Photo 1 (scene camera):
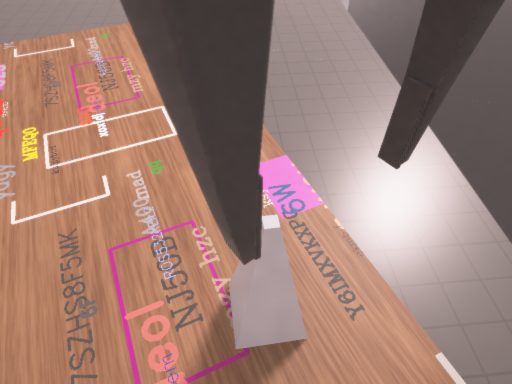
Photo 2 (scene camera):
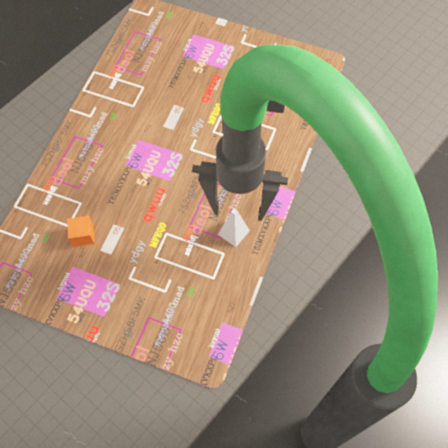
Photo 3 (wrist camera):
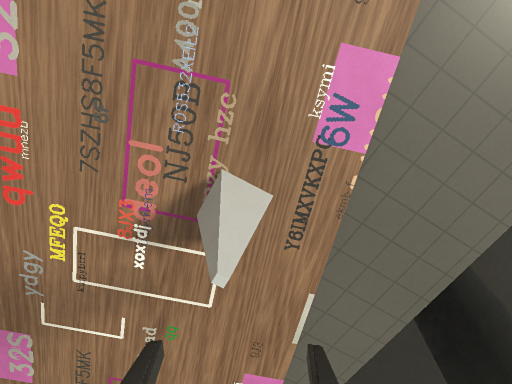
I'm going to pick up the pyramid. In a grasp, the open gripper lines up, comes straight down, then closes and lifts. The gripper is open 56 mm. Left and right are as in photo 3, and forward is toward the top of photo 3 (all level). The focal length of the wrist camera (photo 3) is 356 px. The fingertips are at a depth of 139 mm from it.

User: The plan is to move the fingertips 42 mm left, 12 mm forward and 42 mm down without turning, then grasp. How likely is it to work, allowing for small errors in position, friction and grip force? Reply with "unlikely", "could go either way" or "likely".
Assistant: unlikely

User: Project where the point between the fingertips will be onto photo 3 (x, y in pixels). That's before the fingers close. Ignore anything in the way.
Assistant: (155, 259)

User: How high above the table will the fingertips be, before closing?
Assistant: 52 mm

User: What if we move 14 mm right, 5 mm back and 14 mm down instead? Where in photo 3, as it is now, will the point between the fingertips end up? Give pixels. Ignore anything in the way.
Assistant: (270, 331)

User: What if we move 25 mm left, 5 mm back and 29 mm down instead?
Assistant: (187, 306)

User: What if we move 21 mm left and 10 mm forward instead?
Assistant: (178, 328)

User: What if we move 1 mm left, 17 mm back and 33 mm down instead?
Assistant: (238, 321)

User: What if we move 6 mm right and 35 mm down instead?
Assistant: (252, 290)

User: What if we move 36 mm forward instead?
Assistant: (232, 273)
